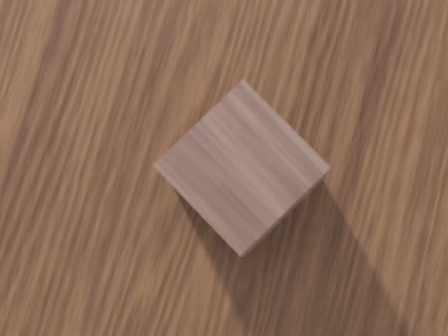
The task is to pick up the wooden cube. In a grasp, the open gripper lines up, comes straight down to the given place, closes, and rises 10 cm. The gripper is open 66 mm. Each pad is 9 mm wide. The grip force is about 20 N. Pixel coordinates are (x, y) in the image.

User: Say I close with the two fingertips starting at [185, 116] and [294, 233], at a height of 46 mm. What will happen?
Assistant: It's held firmly, and lifts cleanly.
